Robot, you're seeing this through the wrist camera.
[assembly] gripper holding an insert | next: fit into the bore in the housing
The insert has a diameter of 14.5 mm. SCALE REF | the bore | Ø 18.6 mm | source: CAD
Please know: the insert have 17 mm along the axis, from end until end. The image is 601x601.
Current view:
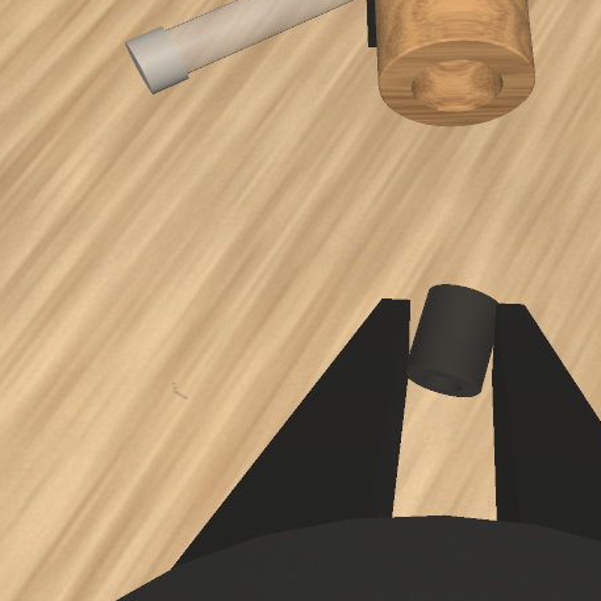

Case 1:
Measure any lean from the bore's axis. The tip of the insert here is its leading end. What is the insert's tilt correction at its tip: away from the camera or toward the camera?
The tip needs 3° toward the camera.
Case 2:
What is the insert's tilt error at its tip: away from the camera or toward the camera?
The tip is off by 3° away from the camera.
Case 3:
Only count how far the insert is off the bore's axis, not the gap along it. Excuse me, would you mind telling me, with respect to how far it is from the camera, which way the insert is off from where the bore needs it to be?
Too far from the camera
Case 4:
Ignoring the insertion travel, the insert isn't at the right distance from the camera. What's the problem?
It's too far from the camera.
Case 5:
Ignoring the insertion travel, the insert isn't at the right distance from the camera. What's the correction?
Bring it closer to the camera.
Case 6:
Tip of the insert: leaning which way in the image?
Right
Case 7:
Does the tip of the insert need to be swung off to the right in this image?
No.
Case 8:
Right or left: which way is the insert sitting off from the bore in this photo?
left
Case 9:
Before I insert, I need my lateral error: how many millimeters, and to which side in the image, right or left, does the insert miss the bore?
1.6 mm, left
